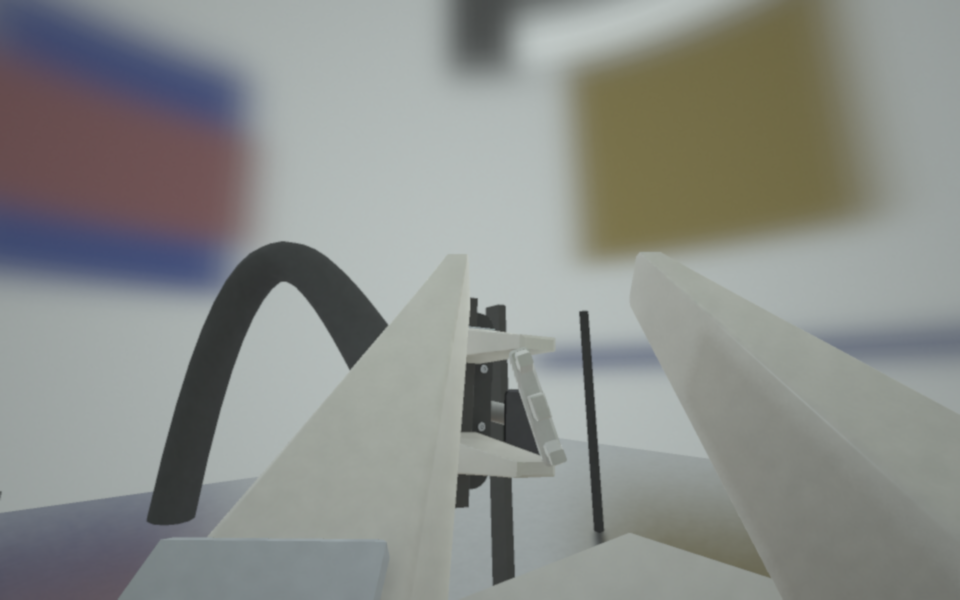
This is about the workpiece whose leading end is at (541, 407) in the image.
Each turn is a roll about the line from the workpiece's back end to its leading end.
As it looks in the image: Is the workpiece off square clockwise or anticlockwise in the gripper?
anticlockwise

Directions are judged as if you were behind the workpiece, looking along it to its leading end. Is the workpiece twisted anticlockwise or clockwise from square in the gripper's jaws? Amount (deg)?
20° clockwise

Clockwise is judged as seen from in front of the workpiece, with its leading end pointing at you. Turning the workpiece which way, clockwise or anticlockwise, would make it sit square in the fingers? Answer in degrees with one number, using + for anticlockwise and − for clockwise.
-20

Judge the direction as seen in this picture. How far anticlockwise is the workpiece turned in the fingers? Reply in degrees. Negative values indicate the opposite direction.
20
